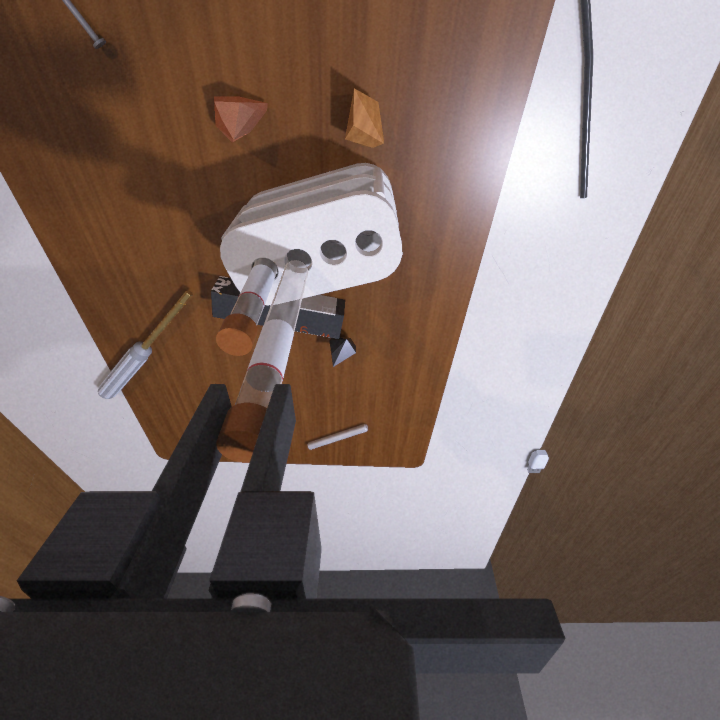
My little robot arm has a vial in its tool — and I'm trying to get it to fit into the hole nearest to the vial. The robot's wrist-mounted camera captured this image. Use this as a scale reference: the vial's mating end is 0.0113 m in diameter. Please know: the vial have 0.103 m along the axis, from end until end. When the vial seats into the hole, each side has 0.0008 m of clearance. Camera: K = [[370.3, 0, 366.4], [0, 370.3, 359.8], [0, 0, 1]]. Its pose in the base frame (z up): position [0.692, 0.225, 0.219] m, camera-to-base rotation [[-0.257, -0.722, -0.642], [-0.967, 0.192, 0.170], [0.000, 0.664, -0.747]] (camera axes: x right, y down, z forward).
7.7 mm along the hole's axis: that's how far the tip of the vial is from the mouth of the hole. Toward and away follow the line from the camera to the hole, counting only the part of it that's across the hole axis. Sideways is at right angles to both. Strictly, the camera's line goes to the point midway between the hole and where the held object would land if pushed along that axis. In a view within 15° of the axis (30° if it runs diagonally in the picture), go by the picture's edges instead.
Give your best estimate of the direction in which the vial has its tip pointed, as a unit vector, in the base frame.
[-0.04, 0.02, -1.00]
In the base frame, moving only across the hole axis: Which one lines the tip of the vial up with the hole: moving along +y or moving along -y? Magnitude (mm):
0.0 mm
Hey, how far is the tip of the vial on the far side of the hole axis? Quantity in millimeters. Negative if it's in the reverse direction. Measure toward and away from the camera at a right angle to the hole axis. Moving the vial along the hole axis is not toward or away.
0.5
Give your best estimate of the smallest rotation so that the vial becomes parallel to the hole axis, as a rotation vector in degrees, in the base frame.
[-1, -2, 0]
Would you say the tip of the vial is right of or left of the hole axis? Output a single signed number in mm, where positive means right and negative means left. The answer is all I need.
0.4
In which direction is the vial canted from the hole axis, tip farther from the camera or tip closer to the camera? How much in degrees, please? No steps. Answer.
Farther, 2 degrees
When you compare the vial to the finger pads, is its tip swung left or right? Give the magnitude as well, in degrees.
Left, 1 degree
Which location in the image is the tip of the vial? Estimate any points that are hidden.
(296, 270)
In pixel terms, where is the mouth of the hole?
(298, 261)
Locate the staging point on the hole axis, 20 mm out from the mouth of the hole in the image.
(292, 282)
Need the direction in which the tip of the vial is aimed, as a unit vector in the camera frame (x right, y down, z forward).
[-0.01, -0.63, 0.77]
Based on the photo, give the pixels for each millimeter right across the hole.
2.1
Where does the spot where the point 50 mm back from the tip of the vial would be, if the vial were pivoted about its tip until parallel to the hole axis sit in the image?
(277, 335)
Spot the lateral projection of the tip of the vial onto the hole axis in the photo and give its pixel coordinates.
(296, 269)
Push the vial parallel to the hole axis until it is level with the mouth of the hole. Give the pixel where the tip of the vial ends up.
(298, 262)
